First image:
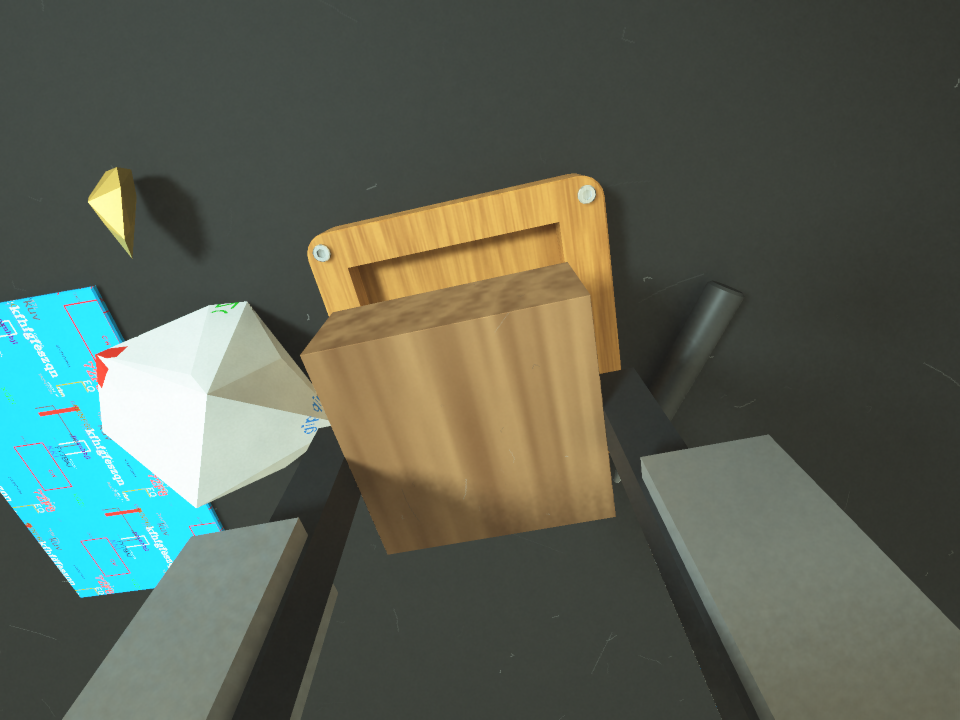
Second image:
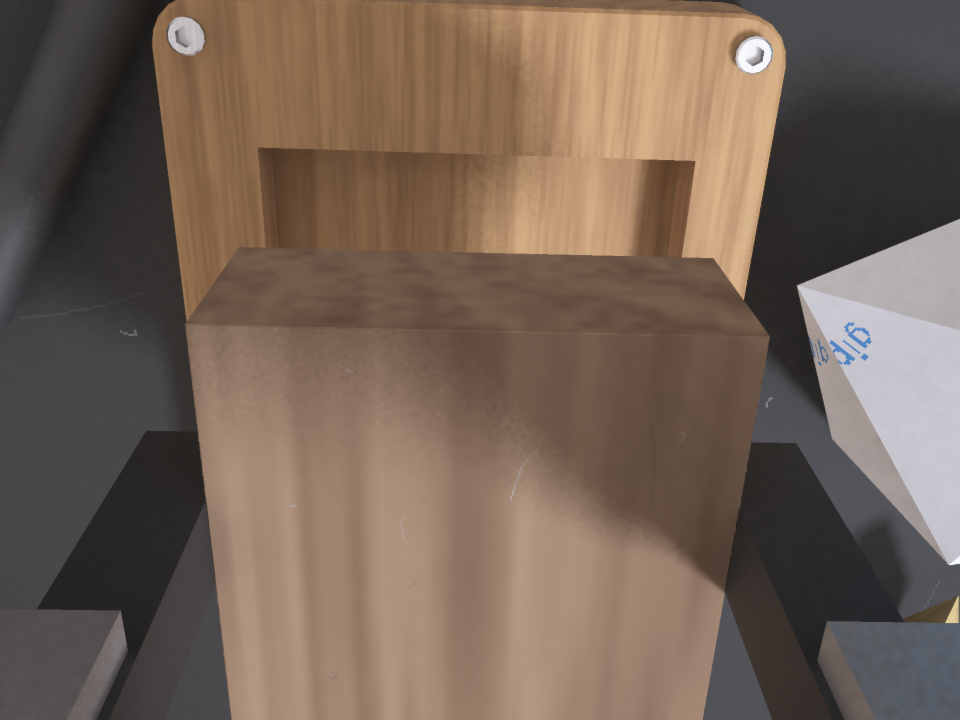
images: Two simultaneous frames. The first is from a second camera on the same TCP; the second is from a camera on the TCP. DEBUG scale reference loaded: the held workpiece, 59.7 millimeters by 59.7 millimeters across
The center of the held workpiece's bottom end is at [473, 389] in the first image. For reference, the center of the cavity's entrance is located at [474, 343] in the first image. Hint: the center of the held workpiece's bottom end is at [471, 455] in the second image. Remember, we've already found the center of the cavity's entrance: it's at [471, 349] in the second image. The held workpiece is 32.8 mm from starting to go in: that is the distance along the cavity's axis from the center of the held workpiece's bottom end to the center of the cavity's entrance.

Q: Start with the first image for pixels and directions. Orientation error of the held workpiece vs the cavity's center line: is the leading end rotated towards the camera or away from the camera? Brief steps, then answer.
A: Leading end at [473, 389]
20 mm back along its center line: [473, 432]
If it were straight, that would be at [473, 429]
The difference has a component of 2.8 px away from the camera
At about 3.57 px/mm, that's 2.8 / 3.57 = 0.8 mm
Its rear end leans asin(0.8 / 20) = 2° that way, so its leading end points towards the camera
=> Towards
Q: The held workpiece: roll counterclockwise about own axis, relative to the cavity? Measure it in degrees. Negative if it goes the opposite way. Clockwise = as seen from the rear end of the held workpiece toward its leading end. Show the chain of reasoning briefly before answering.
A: Across its leading end, its midline runs from [370, 409] to [581, 368]
Matched to the cavity, that would run from [370, 409] to [581, 368]
So it's rolled about 0°
=> 0
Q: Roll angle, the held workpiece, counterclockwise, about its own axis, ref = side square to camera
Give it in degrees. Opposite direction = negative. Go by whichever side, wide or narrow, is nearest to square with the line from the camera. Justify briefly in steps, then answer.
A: Across its leading end, its midline runs from [370, 409] to [581, 368]
Square to the camera, that would run from [365, 389] to [581, 389]
So it's rolled about 13° counterclockwise
=> +13
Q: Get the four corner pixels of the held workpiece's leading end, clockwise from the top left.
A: [332, 312], [567, 261], [593, 454], [400, 488]
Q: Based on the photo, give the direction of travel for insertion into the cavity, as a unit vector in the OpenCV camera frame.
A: [0.00, -0.42, 0.91]
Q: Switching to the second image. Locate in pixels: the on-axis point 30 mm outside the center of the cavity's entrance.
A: [471, 444]
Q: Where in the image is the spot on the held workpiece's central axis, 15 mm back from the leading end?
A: [472, 518]
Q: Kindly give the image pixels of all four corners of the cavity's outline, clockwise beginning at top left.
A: [257, 147], [695, 160], [645, 513], [285, 505]
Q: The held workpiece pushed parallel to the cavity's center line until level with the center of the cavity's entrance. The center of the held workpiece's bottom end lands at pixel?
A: [471, 349]
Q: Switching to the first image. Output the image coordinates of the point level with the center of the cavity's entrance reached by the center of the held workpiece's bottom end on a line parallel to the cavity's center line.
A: [474, 343]
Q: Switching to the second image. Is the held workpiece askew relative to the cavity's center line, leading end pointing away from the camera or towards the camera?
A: Away
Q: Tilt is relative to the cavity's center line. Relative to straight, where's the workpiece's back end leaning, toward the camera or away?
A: It's leaning toward the camera.
